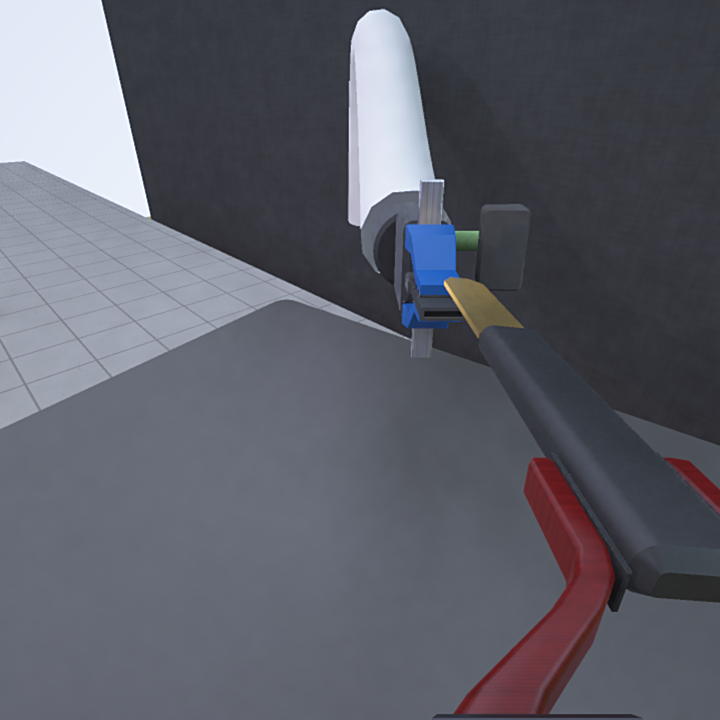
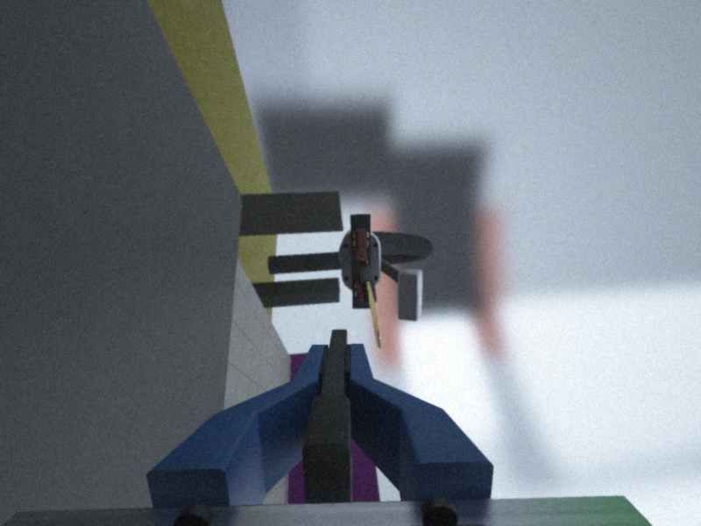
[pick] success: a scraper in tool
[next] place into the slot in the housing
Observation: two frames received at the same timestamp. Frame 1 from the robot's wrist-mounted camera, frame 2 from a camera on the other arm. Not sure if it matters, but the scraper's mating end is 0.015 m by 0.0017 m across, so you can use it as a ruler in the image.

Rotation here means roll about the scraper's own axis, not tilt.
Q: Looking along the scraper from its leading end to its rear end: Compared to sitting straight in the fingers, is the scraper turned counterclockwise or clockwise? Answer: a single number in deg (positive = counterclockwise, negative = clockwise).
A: 6.1
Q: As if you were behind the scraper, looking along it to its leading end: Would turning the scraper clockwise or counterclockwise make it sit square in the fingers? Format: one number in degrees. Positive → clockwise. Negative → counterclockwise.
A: -6.1
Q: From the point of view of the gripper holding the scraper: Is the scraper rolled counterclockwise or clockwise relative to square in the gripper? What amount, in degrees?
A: 6.1° clockwise
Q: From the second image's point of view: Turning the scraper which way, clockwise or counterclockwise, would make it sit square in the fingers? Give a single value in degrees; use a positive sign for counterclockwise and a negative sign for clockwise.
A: -6.1
